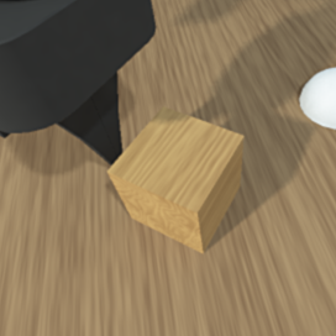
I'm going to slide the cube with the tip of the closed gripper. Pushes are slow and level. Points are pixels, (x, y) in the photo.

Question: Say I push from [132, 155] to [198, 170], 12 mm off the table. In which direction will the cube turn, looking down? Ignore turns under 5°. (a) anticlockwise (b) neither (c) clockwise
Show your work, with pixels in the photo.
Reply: In the photo, it goes mostly right.
The center of mass is at [183, 180]. Projected to the push's height, it's at [185, 192].
The push's line passes above the center of mass.
Pushing right, above the center of mass, turns it clockwise.
Answer: c
